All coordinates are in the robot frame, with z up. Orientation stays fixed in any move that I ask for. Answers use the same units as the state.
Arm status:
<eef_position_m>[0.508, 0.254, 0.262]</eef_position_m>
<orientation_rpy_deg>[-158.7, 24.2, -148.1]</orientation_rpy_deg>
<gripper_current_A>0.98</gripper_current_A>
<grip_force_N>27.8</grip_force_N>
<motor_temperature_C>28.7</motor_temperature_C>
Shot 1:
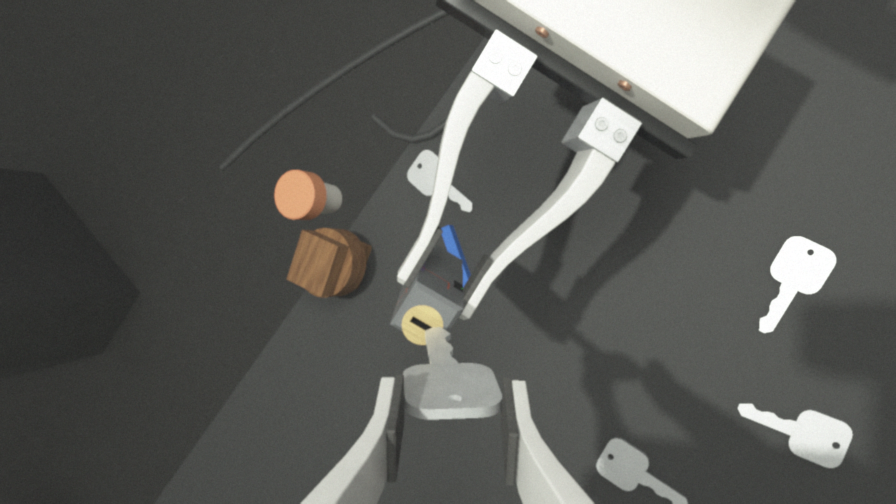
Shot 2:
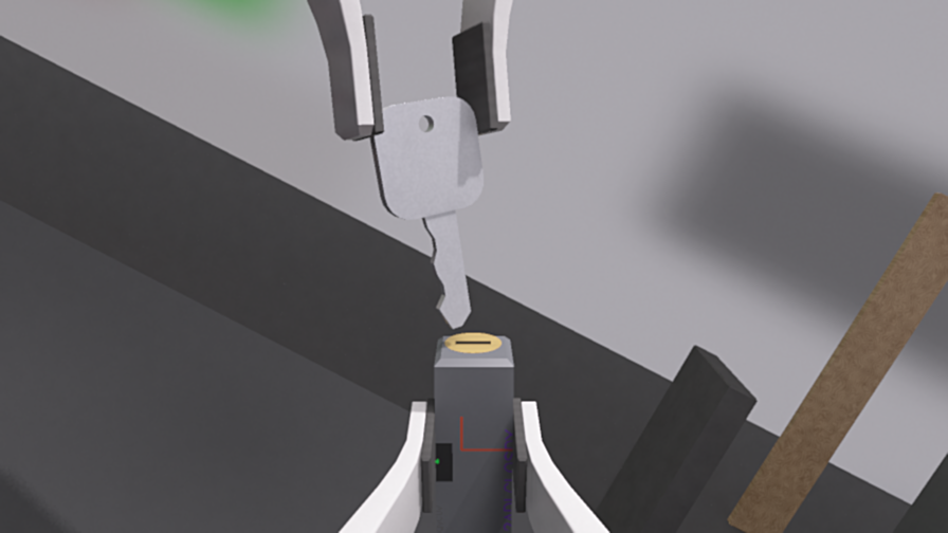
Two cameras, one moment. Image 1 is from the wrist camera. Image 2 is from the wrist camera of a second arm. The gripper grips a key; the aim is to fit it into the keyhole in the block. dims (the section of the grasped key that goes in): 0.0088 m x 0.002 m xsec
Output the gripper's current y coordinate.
0.254 m
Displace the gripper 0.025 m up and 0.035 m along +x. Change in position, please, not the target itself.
[0.035, 0.000, 0.025]
